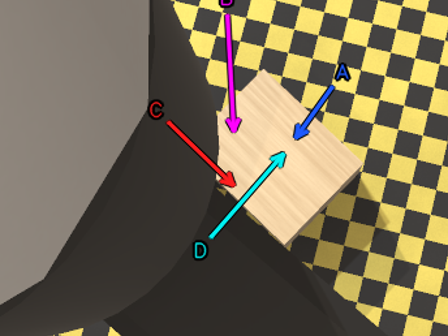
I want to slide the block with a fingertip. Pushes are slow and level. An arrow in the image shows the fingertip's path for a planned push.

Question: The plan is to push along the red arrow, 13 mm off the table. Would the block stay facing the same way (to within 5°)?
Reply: No.
